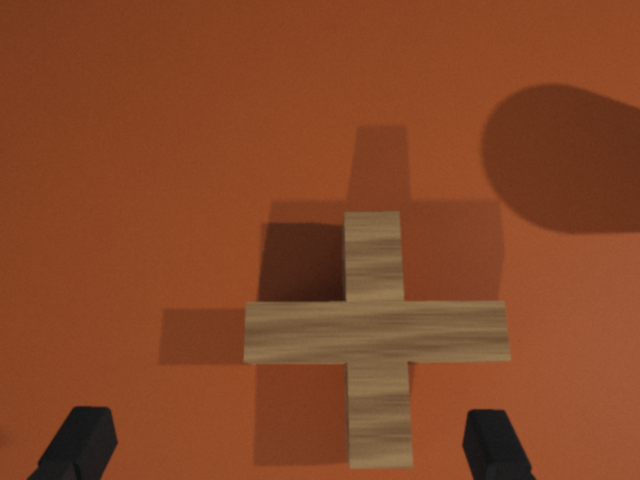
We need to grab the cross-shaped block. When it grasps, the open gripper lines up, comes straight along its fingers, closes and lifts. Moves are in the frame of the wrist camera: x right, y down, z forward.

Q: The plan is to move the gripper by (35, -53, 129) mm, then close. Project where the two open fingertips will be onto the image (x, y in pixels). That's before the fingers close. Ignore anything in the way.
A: (278, 239) and (459, 241)

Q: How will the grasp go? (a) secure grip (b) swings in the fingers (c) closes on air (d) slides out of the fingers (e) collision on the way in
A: a

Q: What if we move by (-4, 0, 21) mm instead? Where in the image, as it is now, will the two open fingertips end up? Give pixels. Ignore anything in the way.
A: (130, 401) and (432, 403)

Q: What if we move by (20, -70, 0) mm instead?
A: (184, 180) and (532, 183)

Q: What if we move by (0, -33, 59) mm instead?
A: (176, 289) and (421, 291)

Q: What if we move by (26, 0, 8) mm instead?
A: (212, 415) and (542, 417)

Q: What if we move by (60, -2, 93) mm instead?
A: (323, 347) and (531, 349)

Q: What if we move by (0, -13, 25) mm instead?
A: (146, 358) and (442, 360)
